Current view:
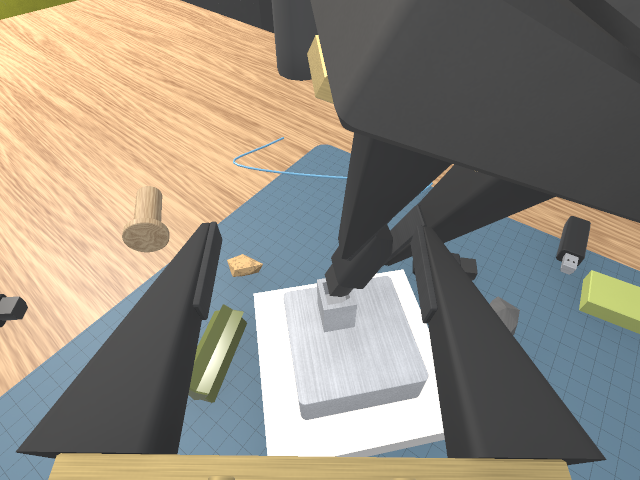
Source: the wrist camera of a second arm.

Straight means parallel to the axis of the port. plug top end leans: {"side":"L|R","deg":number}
{"side":"R","deg":25}

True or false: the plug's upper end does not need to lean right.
true

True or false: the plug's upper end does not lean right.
false

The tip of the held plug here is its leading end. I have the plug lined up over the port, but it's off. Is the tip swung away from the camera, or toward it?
Toward the camera.

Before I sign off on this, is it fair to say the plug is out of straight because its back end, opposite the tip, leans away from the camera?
Yes

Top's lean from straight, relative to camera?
6° away from the camera.
